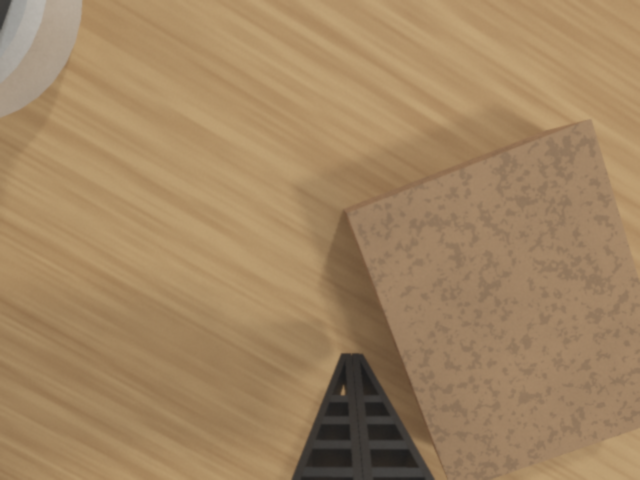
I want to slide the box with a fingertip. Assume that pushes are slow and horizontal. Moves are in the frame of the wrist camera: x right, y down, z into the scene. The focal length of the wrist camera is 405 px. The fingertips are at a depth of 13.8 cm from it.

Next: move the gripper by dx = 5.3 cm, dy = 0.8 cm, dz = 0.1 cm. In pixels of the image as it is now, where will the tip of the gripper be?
[504, 387]

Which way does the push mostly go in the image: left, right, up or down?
right

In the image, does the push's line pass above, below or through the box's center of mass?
Below it

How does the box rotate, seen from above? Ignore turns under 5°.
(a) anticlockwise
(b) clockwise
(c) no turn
a

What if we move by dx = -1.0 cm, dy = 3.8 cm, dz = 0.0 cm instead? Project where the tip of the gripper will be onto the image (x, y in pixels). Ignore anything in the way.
[321, 476]

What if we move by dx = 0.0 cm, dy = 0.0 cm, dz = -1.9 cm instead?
[355, 385]

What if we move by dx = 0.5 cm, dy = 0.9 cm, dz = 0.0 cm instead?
[365, 392]
